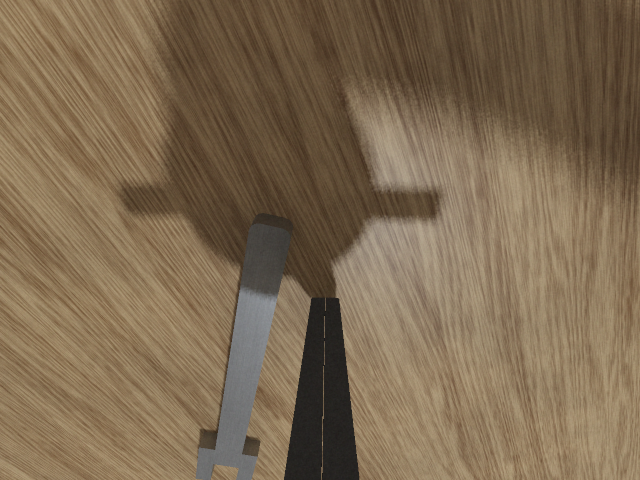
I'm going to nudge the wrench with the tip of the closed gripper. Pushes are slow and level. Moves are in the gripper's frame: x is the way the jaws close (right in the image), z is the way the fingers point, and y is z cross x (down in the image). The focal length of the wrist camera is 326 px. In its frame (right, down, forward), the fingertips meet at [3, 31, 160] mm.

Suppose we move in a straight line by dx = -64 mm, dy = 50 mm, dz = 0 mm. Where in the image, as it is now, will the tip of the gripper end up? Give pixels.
[211, 369]

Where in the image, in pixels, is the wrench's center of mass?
[240, 392]

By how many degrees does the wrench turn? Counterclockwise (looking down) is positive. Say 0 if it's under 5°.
21

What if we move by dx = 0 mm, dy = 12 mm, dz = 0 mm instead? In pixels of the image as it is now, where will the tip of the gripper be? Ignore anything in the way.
[324, 322]

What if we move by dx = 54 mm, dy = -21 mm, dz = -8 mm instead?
[449, 279]
